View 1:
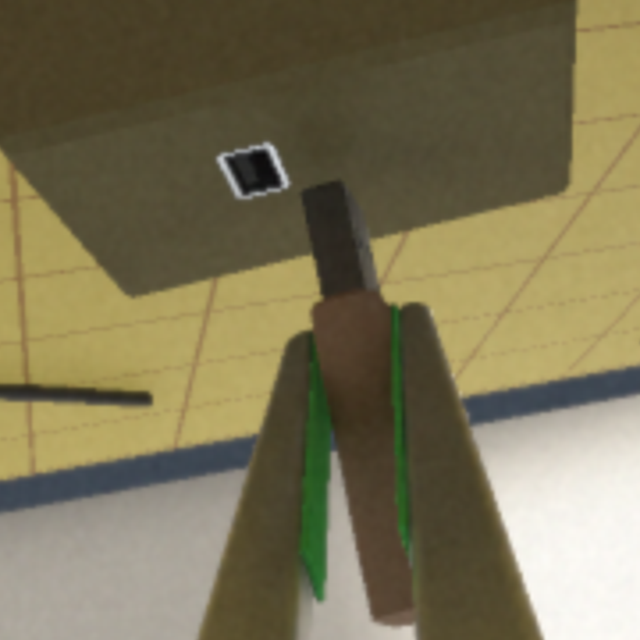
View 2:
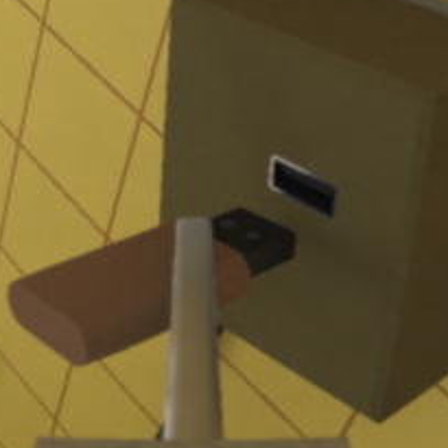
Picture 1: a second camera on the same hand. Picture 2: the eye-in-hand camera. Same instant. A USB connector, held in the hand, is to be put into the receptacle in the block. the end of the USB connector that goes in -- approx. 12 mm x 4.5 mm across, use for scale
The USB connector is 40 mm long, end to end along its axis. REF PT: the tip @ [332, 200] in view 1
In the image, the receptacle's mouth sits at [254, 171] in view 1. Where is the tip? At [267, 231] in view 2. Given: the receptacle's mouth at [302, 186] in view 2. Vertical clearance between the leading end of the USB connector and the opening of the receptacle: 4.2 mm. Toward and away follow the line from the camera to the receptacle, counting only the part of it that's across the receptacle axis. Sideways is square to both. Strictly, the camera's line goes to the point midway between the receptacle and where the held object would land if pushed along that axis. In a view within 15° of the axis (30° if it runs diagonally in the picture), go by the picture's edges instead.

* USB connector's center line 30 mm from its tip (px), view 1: [395, 499]
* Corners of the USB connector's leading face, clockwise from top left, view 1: [299, 189], [341, 177], [363, 210], [323, 221]
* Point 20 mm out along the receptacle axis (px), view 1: [289, 360]
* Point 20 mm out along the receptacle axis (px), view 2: [204, 229]
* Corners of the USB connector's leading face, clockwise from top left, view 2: [240, 205], [297, 231], [296, 258], [239, 231]
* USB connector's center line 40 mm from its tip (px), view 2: [46, 322]
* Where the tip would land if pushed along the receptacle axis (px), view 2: [286, 222]
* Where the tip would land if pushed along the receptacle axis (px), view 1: [324, 163]
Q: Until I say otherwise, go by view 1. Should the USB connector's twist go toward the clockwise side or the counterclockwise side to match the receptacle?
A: clockwise
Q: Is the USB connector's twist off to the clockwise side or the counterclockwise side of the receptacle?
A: counterclockwise
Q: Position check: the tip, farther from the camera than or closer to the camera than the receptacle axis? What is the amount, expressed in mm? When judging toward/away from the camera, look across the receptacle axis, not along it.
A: Farther, 1.7 mm
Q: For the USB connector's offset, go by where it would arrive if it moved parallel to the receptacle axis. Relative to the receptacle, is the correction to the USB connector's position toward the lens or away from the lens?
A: Toward the lens
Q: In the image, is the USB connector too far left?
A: No
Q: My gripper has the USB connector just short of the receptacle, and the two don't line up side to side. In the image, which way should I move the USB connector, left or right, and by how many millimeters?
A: Left, 7.4 mm
